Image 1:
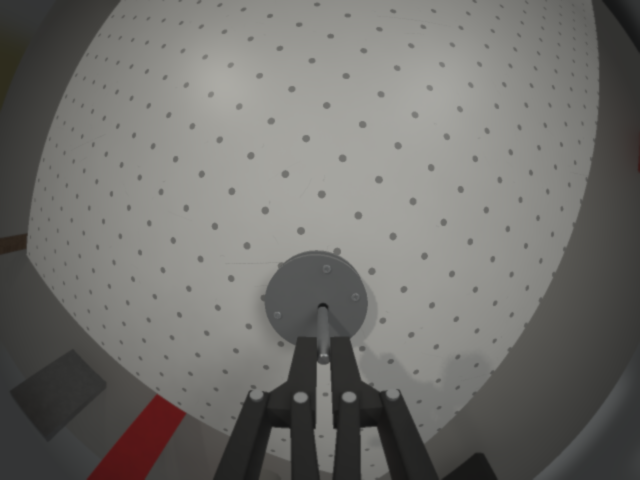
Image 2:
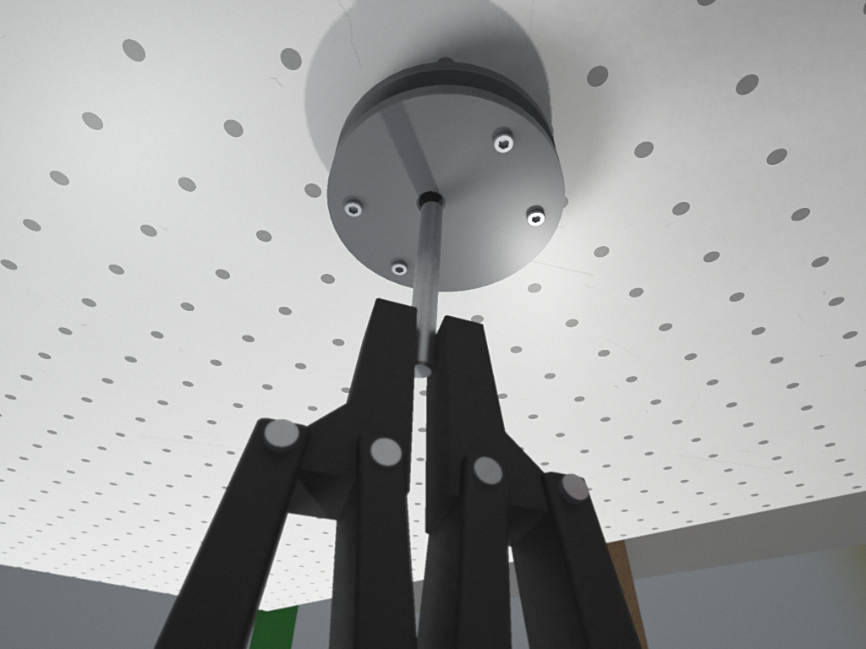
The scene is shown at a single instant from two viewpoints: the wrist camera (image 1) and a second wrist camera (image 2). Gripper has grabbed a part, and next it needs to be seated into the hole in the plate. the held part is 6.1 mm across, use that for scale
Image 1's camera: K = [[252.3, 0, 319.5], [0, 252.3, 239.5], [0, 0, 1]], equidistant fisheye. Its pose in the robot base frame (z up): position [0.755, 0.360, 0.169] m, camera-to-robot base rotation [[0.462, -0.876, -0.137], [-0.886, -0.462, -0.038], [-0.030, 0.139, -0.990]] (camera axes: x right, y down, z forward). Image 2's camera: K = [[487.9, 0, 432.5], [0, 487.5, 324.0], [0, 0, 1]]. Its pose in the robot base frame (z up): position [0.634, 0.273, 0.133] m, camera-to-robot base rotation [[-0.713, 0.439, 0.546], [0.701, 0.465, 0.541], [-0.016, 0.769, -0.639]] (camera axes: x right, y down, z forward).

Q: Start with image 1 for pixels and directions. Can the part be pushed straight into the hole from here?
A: Yes. It's lined up and straight, so slide it straight in.
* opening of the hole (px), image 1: (323, 308)
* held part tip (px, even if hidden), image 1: (322, 310)
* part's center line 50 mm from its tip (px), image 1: (323, 354)
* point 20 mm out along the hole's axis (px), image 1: (322, 322)
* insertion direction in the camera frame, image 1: [0.03, -0.14, 0.99]
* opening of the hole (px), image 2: (431, 203)
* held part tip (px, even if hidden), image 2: (432, 209)
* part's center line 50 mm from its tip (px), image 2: (421, 351)
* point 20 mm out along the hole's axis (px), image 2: (429, 250)
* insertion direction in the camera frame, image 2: [0.02, -0.77, 0.64]
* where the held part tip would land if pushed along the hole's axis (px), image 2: (432, 202)
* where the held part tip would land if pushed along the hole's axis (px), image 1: (322, 308)
